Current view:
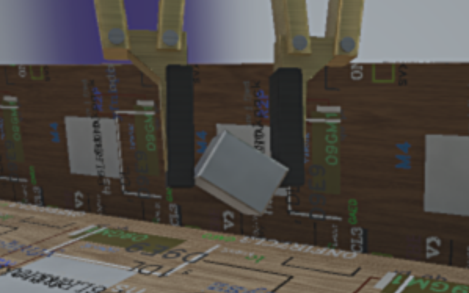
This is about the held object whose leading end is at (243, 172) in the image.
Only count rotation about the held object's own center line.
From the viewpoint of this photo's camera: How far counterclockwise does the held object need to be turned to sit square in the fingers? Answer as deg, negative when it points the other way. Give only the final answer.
32

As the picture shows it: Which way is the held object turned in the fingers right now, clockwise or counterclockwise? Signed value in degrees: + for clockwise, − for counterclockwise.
32
